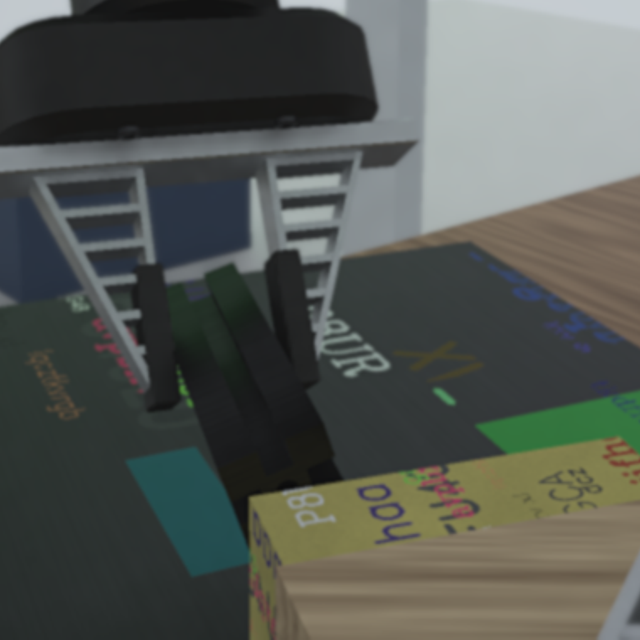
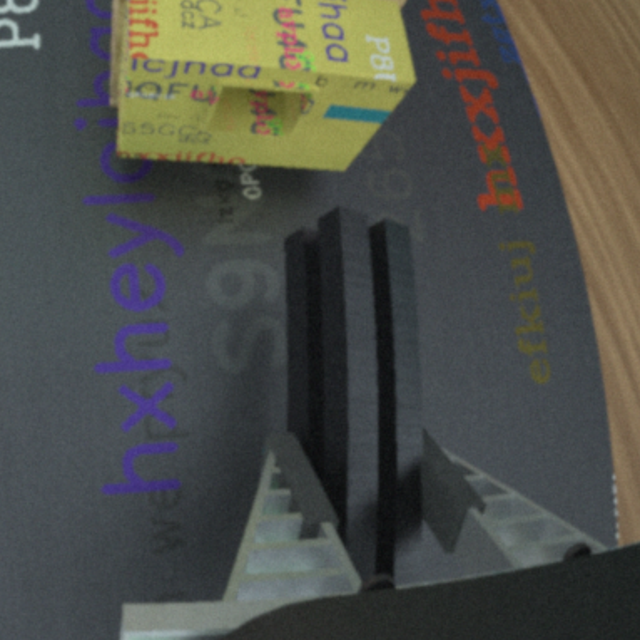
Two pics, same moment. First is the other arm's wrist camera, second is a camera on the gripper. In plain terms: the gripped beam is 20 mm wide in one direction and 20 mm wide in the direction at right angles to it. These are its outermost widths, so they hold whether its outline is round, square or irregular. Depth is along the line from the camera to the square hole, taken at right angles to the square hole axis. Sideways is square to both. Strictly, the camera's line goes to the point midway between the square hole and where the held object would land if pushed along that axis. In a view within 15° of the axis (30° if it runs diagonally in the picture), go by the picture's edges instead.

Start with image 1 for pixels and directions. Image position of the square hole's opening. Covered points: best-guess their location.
x=442, y=552
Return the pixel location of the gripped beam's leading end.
x=287, y=490
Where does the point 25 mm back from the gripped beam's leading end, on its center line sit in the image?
x=256, y=423
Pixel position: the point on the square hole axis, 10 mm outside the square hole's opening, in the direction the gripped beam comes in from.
x=420, y=522
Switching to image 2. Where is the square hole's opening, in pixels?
x=258, y=112
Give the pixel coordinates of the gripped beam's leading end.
x=346, y=232
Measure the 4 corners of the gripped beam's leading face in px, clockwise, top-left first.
x=283, y=238, x=339, y=205, x=409, y=225, x=352, y=254
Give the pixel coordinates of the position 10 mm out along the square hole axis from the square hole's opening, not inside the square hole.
x=261, y=151
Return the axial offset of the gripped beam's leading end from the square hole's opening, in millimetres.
28
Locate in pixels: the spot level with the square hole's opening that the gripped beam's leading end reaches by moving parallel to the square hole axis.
x=333, y=119
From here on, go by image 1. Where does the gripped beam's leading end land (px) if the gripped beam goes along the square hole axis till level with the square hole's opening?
x=333, y=574
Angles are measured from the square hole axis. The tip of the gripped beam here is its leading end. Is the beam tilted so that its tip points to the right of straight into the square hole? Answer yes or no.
no
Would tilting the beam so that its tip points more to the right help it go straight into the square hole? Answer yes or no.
yes
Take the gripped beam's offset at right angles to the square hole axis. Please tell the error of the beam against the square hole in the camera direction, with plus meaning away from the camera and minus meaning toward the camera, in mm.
-9 mm
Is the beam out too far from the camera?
No
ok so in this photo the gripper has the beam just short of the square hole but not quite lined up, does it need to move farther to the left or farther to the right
farther to the right
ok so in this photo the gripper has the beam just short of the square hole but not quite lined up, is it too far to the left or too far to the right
too far to the left
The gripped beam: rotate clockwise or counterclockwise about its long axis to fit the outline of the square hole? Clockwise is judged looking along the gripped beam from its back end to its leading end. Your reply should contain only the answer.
Counterclockwise
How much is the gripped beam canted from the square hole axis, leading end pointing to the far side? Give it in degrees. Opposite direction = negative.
1.2
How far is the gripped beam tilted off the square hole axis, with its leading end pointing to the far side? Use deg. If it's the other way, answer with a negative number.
1.2
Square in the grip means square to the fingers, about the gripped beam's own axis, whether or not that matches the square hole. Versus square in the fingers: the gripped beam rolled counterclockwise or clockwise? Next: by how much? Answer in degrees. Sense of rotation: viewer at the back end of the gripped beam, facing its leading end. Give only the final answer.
18.3° clockwise
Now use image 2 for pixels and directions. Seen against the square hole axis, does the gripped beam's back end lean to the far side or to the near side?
Near side
